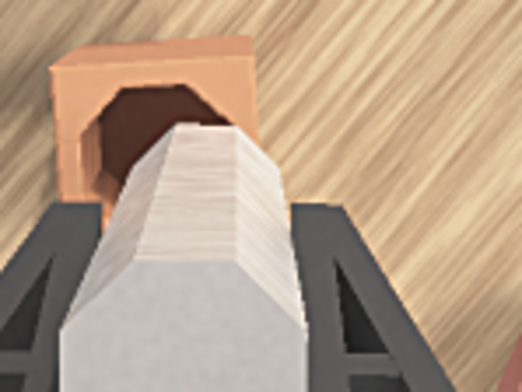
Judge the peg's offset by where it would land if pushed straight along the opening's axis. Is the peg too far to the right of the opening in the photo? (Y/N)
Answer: Y

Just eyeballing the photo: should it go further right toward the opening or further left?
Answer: It should go further left.

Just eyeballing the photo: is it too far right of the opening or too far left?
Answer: It's too far right.

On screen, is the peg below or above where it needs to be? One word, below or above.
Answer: below

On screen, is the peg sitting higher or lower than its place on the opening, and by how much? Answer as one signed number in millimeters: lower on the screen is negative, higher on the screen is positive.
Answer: -1.2 mm
